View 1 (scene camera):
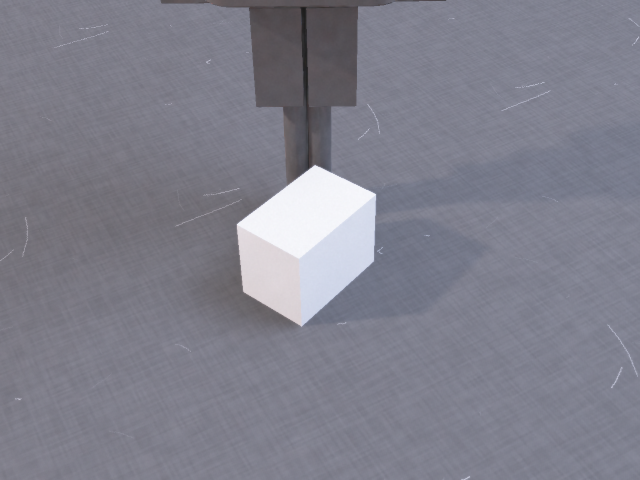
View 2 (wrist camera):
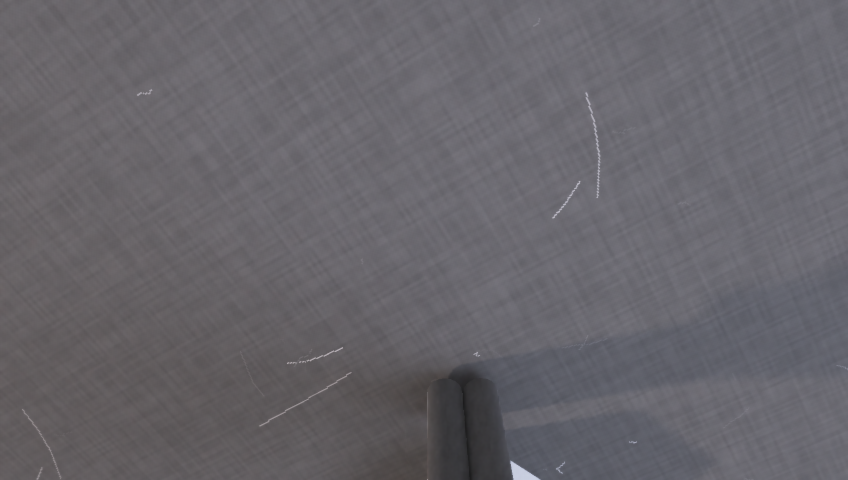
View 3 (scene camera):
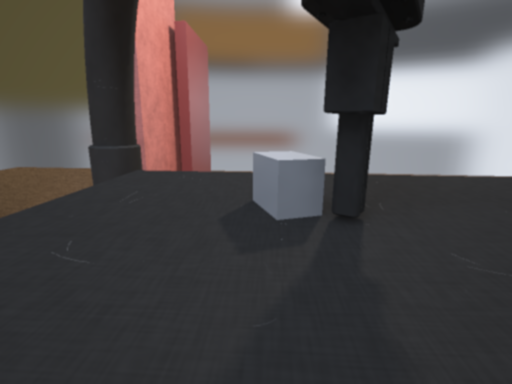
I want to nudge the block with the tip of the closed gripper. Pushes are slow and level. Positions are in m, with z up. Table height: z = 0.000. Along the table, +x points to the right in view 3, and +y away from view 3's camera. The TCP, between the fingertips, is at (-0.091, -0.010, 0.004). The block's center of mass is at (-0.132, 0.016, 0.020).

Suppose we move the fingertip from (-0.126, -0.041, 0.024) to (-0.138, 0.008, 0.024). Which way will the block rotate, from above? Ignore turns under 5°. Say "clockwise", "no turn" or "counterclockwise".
clockwise
